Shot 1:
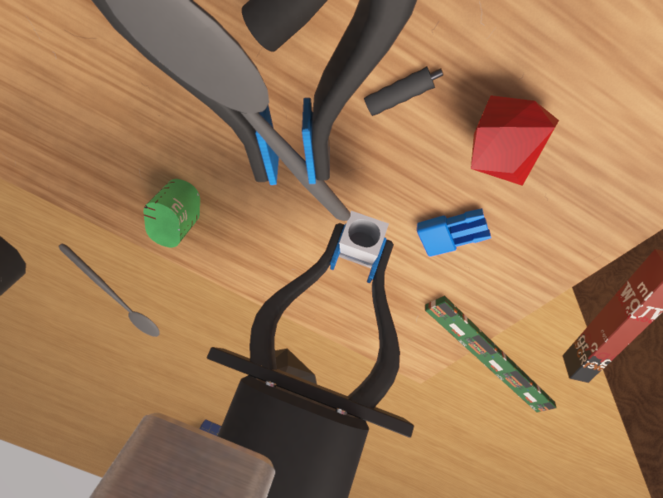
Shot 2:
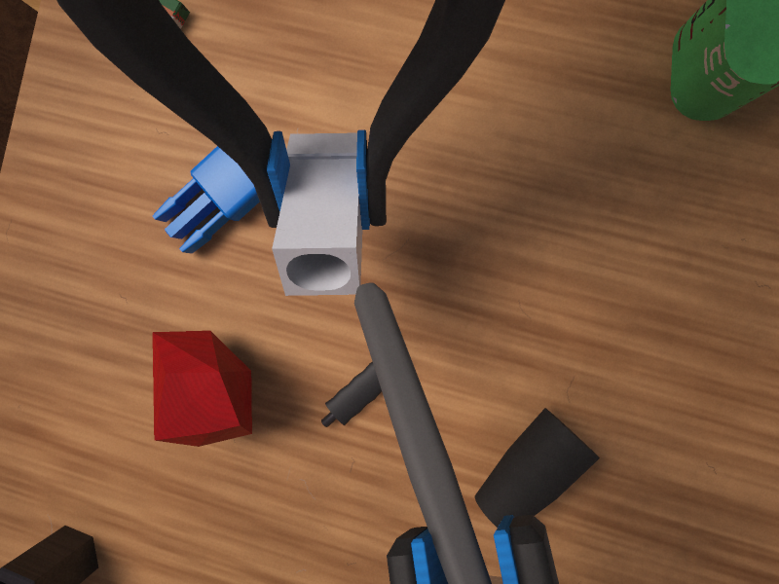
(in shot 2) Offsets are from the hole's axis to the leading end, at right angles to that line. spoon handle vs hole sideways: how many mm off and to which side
12.0 mm, right

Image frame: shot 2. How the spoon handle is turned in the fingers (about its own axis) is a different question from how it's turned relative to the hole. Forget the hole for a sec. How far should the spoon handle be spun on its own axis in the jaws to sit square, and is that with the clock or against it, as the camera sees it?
22 degrees against the clock

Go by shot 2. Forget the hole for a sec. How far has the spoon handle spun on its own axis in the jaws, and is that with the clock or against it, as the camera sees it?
22 degrees with the clock

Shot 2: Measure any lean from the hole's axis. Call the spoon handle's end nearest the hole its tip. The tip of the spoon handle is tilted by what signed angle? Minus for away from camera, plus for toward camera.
-3°

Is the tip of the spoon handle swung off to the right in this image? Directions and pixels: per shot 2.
No.

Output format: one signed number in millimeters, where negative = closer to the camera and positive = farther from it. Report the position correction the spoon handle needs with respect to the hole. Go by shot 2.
-2.5
